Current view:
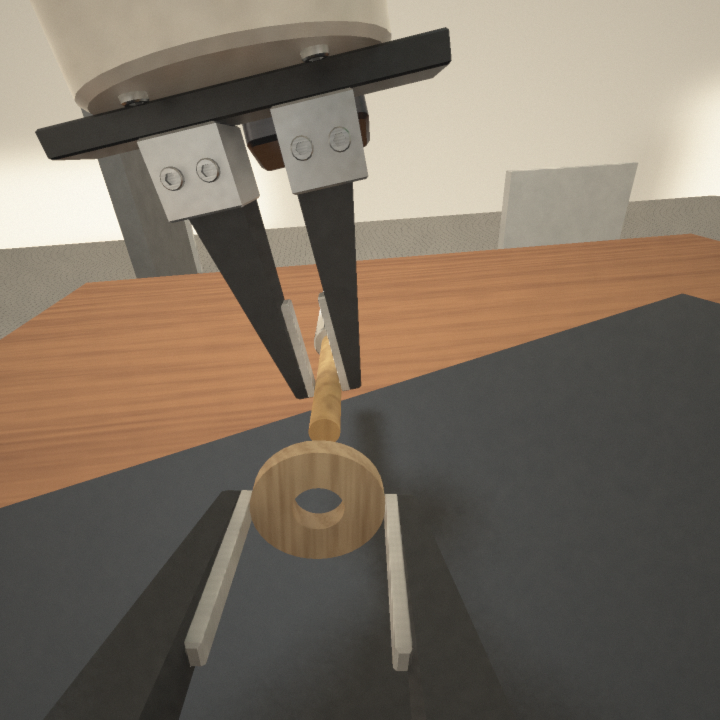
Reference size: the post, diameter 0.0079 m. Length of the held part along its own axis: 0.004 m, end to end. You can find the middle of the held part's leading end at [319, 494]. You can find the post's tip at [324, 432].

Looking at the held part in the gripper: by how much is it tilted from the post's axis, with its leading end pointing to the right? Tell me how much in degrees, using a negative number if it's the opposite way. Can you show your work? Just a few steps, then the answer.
Leading end at [319, 494]
10 mm back along its center line: [316, 531]
If it were straight, that would be at [315, 533]
The difference has a component of 1.1 px to the right
At about 5.52 px/mm, that's 1.1 / 5.52 = 0.2 mm
Its back end leans asin(0.2 / 10) = 1° that way, so its leading end points to the left
=> -1
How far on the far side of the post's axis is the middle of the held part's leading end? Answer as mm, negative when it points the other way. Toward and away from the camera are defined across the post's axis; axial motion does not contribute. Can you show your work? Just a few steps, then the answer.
Leading end at [319, 494], post at [324, 432]
Gap along the axis ≈ 20.7 mm
Pushed straight on, it lands at [324, 434]
Its miss has a component of 2.2 px further from the camera
Scale that way ≈ 3.34 px/mm
Offset = 2.2 / 3.34 = 0.7 mm
=> 0.7
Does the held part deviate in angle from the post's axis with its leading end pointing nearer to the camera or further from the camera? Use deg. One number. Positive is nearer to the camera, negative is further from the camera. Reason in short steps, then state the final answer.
Leading end at [319, 494]
10 mm back along its center line: [316, 531]
If it were straight, that would be at [315, 533]
The difference has a component of 1.6 px nearer to the camera
At about 4.03 px/mm, that's 1.6 / 4.03 = 0.4 mm
Its back end leans asin(0.4 / 10) = 2° that way, so its leading end points further from the camera
=> -2
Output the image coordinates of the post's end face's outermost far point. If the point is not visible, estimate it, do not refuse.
[323, 445]
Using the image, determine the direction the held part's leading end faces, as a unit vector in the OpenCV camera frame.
[-0.05, -0.38, 0.92]
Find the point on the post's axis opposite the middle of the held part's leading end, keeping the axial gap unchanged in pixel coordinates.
[319, 491]
